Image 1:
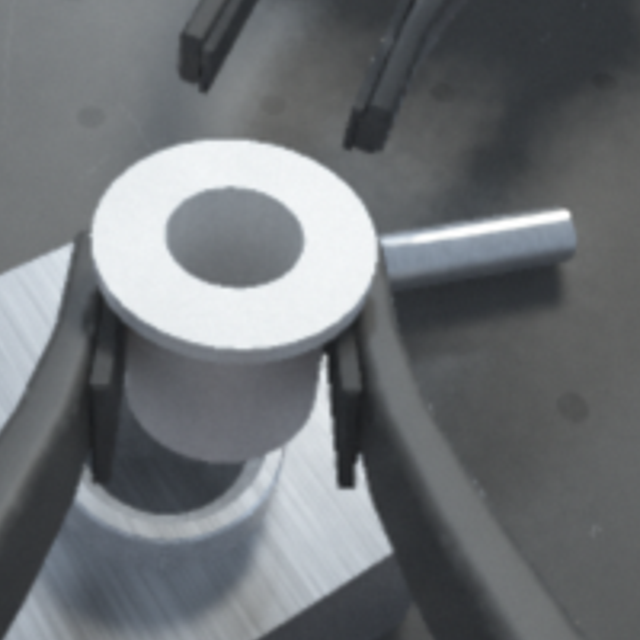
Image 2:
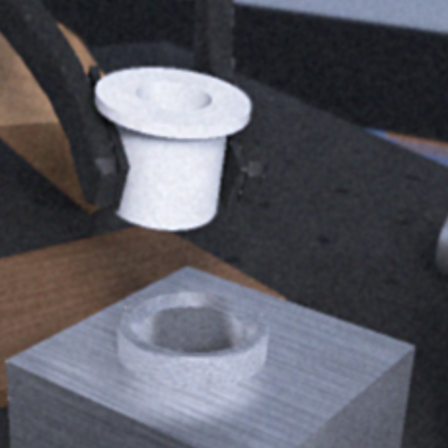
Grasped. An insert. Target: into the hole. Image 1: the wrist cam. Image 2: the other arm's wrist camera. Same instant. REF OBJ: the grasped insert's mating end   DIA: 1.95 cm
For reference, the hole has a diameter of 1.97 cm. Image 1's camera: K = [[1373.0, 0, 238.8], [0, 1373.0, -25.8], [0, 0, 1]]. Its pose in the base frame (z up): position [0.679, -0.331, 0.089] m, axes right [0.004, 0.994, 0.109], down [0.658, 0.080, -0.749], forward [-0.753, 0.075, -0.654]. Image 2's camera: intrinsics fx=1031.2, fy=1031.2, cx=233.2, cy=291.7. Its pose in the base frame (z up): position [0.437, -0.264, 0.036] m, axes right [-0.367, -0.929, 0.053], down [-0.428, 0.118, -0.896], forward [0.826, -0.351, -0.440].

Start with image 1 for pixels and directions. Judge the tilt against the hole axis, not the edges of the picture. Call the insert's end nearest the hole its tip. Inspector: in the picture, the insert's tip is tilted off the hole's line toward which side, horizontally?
Right
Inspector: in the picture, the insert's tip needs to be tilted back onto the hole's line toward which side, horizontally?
Left
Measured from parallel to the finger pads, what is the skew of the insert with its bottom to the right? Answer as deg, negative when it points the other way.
-3
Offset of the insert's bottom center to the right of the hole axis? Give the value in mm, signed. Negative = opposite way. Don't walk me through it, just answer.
5.0
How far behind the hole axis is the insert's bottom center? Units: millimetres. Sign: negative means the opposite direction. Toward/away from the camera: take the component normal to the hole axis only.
-6.5
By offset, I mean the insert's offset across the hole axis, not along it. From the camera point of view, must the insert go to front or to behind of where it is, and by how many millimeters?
To behind, 6.5 mm
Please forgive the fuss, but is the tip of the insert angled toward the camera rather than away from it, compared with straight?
Yes
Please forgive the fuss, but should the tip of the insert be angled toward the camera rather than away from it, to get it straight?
No
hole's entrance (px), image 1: (166, 424)
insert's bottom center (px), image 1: (221, 379)
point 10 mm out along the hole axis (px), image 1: (173, 376)
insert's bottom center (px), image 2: (162, 203)
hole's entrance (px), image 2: (193, 320)
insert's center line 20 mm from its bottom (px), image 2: (173, 98)
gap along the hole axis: 20.9 mm
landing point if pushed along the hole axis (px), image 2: (159, 306)
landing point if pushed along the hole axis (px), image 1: (202, 484)
